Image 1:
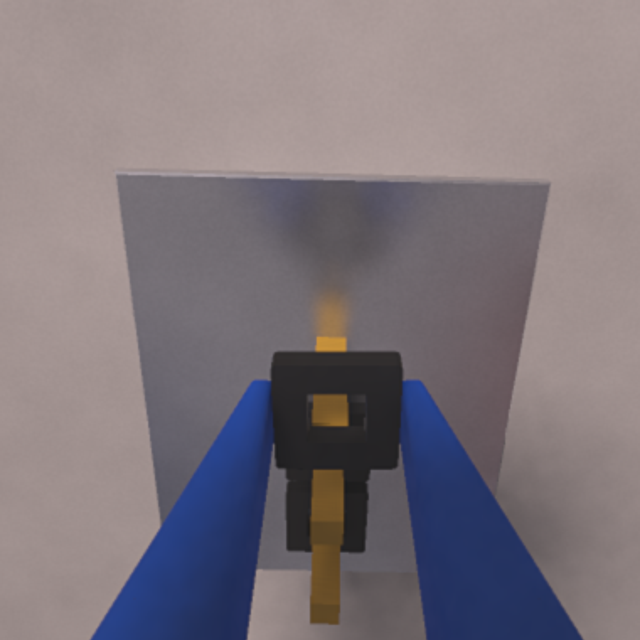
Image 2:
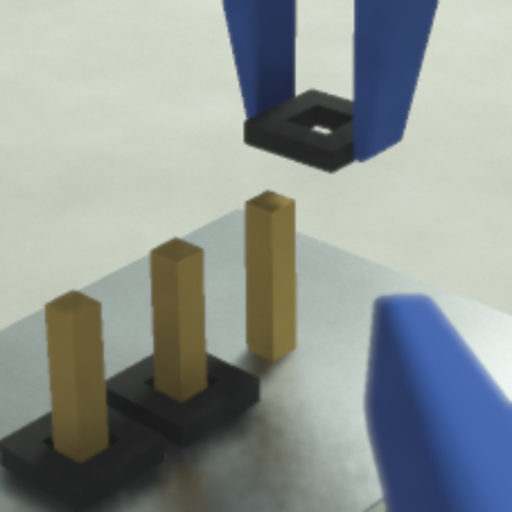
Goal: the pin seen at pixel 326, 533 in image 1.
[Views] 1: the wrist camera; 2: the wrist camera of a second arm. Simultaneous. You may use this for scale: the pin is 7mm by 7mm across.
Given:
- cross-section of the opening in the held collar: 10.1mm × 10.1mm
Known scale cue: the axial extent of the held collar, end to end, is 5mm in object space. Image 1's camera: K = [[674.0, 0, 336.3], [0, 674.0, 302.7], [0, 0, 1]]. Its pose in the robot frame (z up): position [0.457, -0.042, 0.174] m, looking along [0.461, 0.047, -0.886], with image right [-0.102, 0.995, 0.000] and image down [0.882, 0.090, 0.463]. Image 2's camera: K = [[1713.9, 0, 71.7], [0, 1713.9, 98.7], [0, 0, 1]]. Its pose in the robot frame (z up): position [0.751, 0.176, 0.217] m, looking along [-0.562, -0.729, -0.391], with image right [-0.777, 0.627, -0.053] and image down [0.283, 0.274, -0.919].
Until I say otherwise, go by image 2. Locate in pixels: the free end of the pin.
(176,249)
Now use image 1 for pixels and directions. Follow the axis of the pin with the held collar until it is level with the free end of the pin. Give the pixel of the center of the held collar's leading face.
(336,377)
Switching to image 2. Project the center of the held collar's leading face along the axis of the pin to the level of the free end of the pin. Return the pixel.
(321,178)
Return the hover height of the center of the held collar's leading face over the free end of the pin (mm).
8.1 mm
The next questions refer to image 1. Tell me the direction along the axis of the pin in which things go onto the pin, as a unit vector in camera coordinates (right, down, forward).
[0.00, -0.46, 0.89]
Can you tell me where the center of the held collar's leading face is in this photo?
(336,403)
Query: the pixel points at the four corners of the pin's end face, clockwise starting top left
(310,520), (343,521), (342,545), (310,544)
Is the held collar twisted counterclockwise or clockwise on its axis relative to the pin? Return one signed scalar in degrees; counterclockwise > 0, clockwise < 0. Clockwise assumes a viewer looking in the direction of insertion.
1.5
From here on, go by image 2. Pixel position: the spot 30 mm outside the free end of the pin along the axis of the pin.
(171,98)
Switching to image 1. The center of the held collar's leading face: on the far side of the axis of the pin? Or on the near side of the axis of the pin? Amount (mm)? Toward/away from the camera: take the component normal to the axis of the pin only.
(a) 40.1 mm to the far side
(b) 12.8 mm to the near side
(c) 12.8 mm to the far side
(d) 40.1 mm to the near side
d
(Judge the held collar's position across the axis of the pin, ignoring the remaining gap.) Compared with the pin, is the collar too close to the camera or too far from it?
Too close
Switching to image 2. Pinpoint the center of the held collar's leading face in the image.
(321,141)
